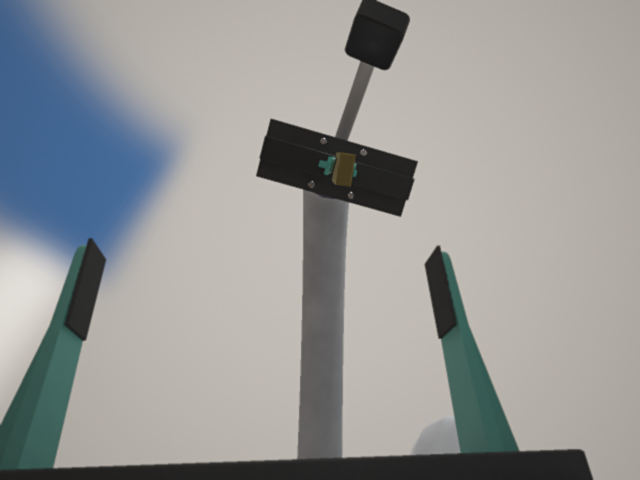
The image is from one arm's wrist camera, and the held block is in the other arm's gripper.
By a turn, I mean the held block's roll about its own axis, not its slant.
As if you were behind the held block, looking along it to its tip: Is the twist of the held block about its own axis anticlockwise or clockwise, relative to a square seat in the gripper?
clockwise
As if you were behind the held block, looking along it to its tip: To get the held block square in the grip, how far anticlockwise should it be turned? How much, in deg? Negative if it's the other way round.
7.1
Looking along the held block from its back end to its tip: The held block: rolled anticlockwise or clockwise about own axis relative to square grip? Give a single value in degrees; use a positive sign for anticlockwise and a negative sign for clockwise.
-7.1
